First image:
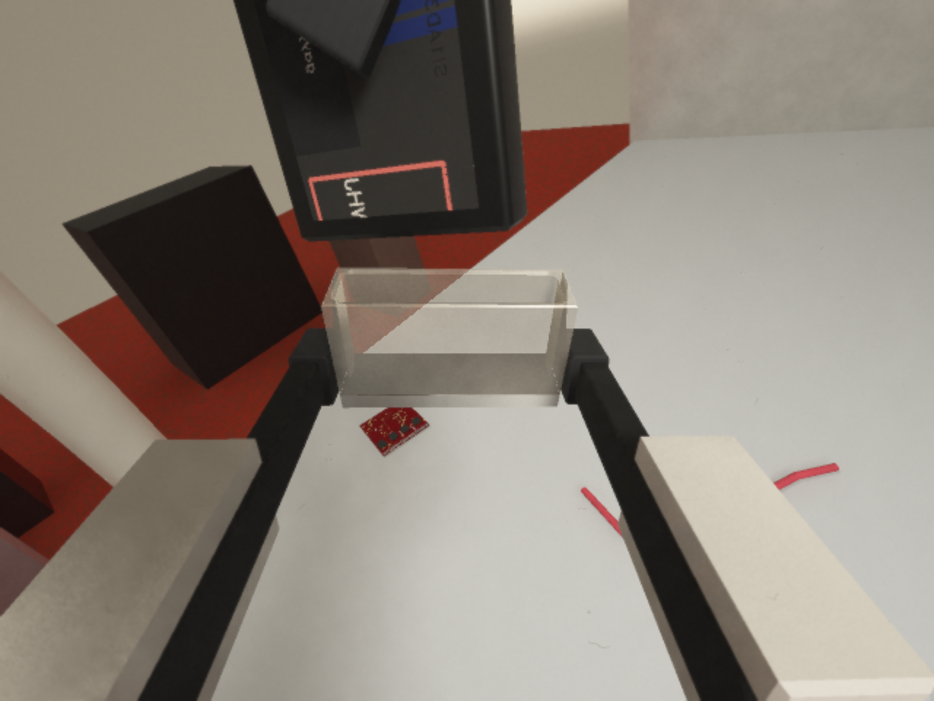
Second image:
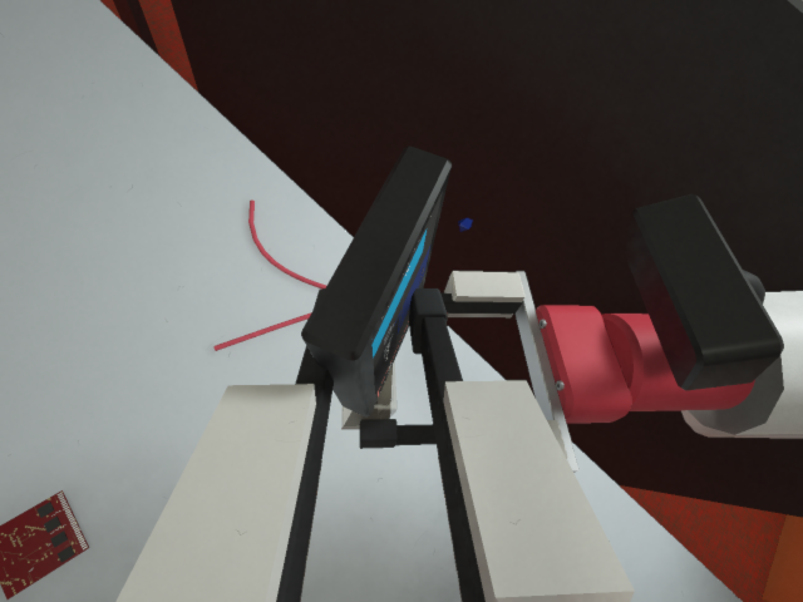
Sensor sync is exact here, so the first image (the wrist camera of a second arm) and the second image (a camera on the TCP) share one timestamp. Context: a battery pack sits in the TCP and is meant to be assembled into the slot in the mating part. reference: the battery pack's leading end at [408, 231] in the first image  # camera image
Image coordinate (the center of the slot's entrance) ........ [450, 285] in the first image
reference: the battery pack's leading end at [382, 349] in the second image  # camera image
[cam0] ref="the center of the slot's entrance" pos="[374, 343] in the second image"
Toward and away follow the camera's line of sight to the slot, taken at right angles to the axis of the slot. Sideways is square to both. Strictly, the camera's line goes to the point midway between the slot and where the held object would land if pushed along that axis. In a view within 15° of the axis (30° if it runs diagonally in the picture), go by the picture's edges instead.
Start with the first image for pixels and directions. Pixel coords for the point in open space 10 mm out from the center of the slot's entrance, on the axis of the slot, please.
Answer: [450, 248]
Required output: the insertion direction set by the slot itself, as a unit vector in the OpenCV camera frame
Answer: [-0.02, 0.78, 0.62]
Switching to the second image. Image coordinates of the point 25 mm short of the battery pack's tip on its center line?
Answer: [383, 329]
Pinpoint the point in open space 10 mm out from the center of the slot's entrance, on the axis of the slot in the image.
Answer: [379, 333]
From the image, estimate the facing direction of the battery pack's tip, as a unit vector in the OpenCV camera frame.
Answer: [-0.05, 0.40, 0.91]
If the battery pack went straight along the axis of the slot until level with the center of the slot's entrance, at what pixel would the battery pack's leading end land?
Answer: [375, 363]
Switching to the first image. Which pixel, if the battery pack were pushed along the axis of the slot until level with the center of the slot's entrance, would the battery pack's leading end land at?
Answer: [411, 285]
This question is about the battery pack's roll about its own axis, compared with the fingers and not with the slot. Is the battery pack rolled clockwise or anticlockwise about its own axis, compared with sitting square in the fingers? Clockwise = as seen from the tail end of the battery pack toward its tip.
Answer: Clockwise
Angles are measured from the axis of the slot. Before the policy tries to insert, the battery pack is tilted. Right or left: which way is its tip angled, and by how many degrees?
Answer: Right, 8 degrees
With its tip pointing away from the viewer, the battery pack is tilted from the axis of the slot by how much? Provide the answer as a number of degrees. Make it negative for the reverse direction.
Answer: -14
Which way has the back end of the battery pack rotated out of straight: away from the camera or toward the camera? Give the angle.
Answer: Away from the camera, 14°
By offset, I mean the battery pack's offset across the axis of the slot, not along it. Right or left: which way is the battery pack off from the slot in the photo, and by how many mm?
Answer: Left, 10 mm
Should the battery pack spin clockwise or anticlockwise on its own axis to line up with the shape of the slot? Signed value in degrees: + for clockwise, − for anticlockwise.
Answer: -24
